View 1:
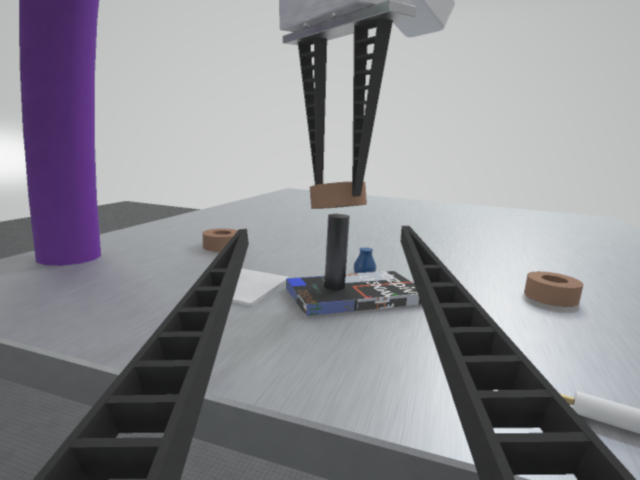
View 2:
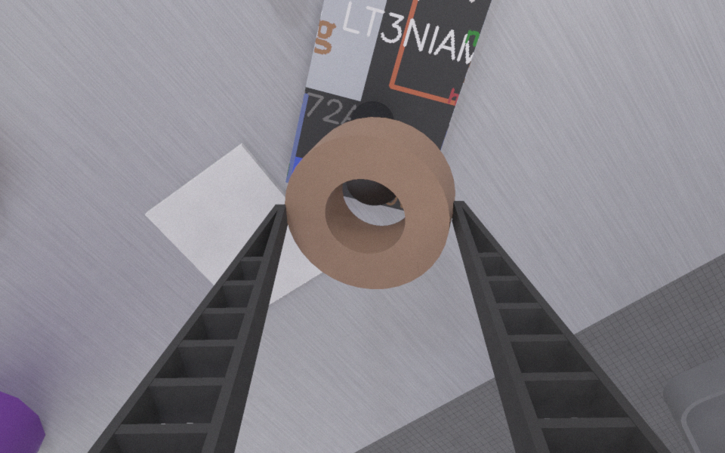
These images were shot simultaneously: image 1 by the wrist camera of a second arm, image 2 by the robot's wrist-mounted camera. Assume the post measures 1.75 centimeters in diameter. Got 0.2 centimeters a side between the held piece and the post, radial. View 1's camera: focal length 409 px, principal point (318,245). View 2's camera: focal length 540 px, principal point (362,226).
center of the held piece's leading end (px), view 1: (339,206)
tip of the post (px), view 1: (338,215)
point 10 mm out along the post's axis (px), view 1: (339,203)
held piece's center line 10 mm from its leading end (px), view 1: (338,194)
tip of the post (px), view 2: (374,179)
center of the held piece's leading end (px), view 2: (378,192)
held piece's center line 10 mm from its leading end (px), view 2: (370,206)
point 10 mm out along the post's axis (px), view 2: (375,192)
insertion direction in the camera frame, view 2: [0.00, -0.45, 0.89]
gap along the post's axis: 7 mm
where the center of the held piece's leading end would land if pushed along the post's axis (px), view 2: (377,182)
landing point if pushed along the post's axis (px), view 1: (338,216)
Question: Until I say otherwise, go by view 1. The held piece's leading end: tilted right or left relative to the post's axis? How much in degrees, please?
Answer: 8 deg right
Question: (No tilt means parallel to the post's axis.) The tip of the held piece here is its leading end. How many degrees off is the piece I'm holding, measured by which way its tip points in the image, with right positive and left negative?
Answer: 8°
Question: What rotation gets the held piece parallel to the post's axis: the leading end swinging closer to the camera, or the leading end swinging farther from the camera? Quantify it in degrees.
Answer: 11 deg farther
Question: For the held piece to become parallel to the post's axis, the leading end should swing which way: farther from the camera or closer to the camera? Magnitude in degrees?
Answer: 11 deg farther
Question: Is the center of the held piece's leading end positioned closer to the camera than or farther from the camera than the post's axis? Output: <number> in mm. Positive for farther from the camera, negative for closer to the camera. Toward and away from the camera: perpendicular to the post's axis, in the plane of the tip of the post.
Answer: -1
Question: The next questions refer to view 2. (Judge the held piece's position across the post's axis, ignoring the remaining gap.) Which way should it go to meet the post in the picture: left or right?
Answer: Left
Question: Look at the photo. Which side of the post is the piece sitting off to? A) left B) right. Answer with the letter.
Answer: B
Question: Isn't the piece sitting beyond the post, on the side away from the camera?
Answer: Yes
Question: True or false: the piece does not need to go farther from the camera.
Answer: True
